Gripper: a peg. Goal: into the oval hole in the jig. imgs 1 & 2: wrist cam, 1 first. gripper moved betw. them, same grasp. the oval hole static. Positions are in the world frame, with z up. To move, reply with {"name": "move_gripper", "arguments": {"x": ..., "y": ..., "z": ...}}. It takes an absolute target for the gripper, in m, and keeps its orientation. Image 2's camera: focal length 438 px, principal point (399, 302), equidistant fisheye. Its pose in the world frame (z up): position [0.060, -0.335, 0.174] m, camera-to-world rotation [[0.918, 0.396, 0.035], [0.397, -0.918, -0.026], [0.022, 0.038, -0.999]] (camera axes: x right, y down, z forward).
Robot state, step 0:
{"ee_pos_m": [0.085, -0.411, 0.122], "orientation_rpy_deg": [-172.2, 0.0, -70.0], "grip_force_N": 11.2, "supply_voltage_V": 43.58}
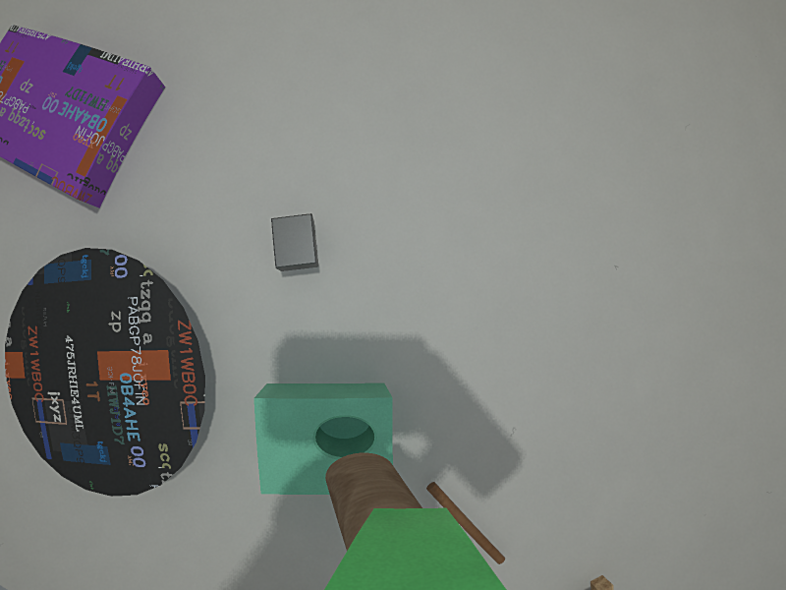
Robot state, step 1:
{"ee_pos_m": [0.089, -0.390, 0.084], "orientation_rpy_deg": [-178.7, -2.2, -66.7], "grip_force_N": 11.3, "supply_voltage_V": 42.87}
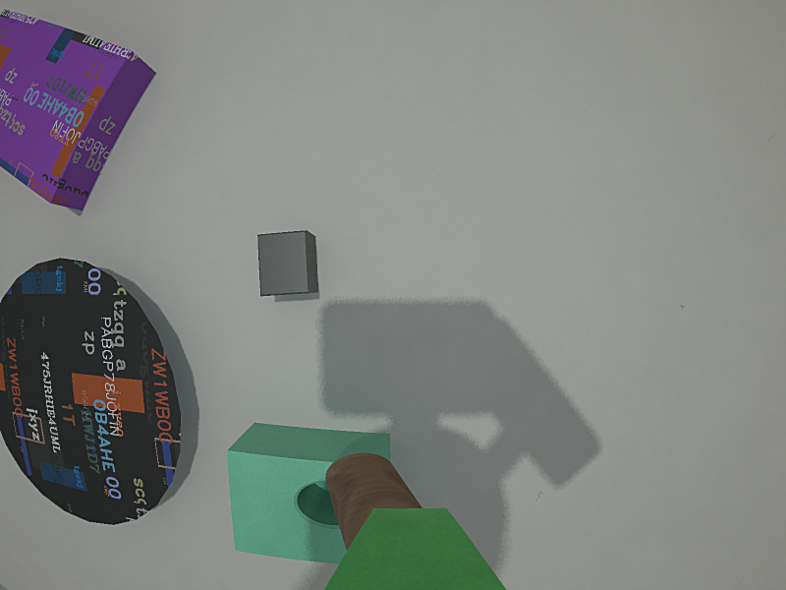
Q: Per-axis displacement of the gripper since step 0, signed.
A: [0.004, 0.021, -0.038]

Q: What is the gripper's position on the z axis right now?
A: 0.084
